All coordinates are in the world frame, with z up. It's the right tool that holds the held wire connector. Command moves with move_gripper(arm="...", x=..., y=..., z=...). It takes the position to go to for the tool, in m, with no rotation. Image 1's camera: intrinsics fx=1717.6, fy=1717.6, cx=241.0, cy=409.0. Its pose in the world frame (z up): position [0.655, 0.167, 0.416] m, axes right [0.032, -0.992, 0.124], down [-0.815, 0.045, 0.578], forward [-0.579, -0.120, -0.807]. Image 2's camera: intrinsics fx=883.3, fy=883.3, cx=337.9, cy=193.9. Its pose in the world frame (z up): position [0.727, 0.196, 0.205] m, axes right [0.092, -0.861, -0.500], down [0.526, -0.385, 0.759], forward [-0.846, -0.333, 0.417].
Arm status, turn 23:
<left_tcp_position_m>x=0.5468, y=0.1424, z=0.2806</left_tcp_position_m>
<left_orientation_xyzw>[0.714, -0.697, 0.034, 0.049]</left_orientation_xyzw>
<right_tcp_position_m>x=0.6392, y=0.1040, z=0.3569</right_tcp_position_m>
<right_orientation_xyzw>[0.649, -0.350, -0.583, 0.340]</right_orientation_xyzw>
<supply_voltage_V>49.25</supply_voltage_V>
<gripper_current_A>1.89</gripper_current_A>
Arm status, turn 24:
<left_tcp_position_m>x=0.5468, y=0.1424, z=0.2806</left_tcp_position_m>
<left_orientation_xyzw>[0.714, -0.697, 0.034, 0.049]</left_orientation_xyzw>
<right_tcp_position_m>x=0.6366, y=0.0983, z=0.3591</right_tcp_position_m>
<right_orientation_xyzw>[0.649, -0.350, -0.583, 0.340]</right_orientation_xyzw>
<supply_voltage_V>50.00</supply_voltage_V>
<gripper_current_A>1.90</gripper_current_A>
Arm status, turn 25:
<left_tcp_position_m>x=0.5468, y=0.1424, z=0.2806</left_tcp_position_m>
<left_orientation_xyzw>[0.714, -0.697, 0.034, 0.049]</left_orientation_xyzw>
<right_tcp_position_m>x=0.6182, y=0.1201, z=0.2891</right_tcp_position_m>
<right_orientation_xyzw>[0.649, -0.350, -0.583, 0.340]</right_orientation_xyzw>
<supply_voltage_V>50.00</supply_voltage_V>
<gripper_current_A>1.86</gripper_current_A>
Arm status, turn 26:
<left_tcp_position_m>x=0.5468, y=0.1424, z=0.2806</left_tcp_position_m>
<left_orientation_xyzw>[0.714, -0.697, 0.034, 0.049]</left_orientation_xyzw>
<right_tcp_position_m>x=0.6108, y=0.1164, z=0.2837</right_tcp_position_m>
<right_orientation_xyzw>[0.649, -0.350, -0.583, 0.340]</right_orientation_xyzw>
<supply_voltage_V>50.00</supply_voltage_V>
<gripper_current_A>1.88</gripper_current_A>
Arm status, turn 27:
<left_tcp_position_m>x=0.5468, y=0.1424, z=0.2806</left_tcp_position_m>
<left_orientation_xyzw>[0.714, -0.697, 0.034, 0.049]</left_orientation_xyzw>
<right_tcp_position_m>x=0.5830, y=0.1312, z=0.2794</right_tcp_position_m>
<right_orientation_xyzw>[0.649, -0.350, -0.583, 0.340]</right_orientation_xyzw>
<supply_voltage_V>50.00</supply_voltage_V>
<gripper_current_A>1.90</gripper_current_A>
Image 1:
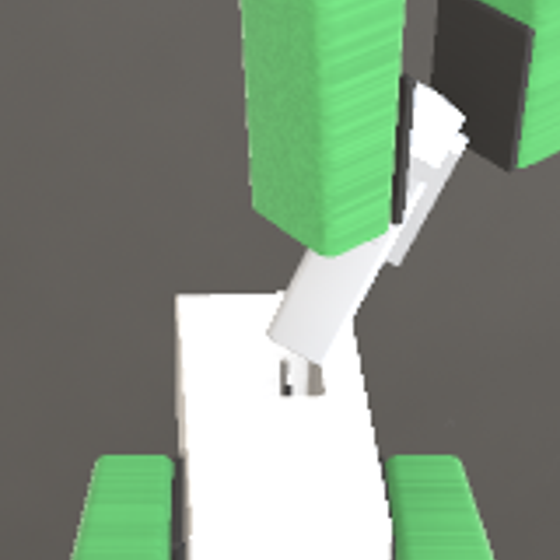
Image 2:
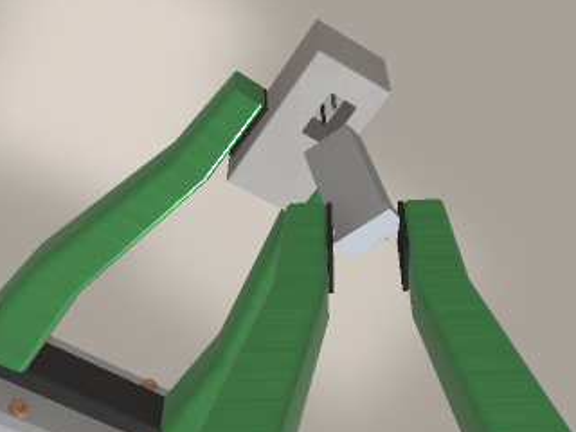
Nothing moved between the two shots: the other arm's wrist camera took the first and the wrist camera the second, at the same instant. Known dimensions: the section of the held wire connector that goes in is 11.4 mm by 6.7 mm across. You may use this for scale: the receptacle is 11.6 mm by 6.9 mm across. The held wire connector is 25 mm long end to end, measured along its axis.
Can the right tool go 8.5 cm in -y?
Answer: move_gripper(arm="right", x=0.5830, y=0.0462, z=0.2794)

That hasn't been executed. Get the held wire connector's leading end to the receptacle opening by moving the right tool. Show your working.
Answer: Now at x=0.5830, y=0.1312, z=0.2794
Move by x=-0.0060, y=0.0017, z=-0.0024
x: 0.5830 - 0.0060 = 0.5770
y: 0.1312 + 0.0017 = 0.1329
z: 0.2794 - 0.0024 = 0.2770
So: move_gripper(arm="right", x=0.5770, y=0.1329, z=0.2770)
